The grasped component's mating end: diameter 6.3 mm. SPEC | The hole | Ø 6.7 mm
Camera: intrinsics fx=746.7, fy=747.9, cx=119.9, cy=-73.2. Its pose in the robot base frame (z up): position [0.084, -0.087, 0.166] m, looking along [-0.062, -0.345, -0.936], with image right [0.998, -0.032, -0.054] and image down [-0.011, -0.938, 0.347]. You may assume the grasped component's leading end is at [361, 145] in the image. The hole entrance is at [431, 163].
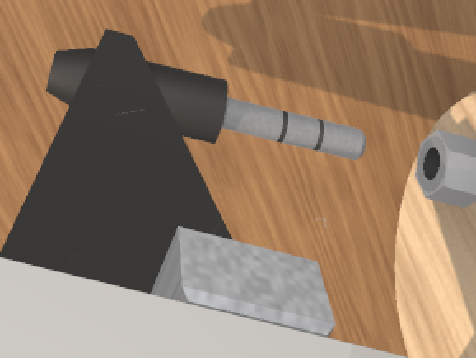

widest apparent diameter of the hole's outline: 33 px
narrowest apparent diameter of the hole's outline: 16 px
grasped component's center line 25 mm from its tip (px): [243, 117]
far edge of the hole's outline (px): [423, 161]
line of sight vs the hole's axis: 62.5 degrees
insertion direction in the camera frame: [0.97, 0.25, 0.04]
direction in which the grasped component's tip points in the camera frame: [0.97, 0.23, -0.02]
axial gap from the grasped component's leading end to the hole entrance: 15.1 mm
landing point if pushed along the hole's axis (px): [431, 163]
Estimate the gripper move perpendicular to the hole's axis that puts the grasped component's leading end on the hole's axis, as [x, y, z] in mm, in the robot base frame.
[0.0, 0.0, 0.0]
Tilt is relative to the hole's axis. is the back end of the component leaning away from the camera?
yes
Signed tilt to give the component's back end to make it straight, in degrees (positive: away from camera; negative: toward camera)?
-3.4°
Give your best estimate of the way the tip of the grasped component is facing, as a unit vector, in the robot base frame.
[0.97, -0.24, 0.04]
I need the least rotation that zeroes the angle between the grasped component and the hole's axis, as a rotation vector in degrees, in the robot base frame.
[1, 2, -2]
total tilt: 3.5 degrees
